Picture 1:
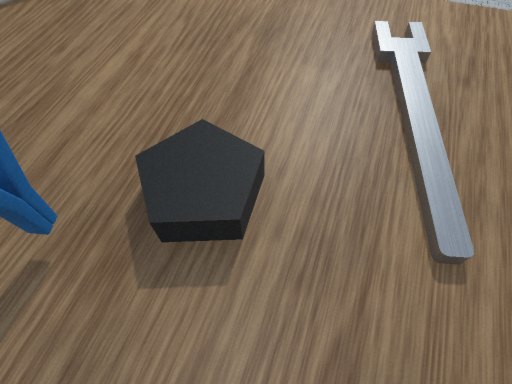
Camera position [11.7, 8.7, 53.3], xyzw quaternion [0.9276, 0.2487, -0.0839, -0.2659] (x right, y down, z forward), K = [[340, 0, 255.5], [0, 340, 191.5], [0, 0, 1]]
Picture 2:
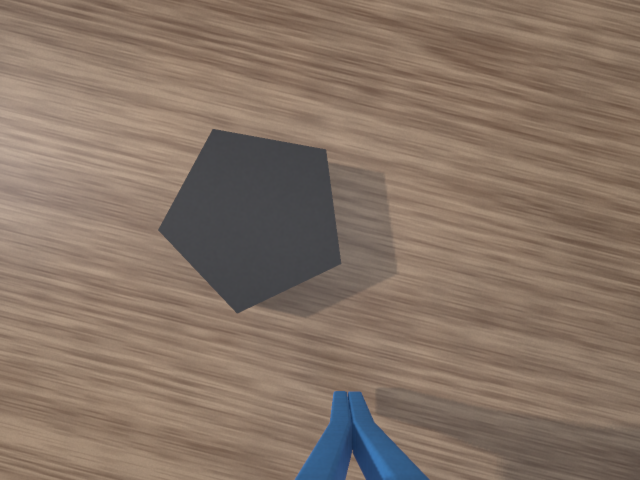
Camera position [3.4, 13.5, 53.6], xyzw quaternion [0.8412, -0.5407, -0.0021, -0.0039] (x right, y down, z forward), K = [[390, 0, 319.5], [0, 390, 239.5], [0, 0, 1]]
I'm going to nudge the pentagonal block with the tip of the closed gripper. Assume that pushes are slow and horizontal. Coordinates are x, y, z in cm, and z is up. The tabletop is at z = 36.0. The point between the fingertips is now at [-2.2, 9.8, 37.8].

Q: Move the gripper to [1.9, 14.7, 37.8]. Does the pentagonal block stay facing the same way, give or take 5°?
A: Yes.

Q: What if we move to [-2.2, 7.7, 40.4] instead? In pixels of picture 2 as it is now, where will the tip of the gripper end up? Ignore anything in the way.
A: [408, 465]
